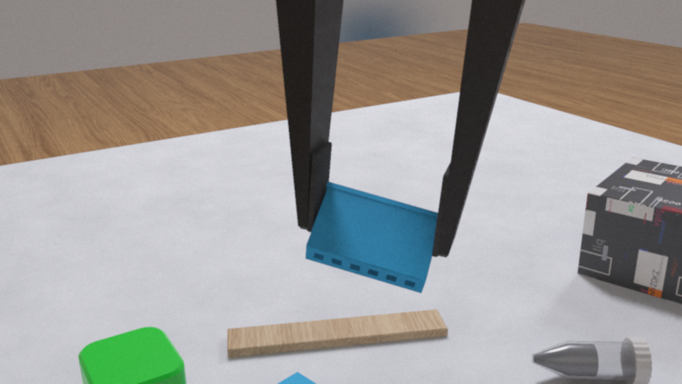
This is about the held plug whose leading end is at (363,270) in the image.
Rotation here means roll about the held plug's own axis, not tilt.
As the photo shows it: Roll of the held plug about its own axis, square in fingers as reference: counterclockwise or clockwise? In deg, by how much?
clockwise, 10°

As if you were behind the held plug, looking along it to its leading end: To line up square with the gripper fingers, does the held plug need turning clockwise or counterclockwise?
clockwise

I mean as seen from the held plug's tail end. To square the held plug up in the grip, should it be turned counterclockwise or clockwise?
clockwise

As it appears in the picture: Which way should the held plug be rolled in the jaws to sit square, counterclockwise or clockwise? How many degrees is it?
counterclockwise, 10°
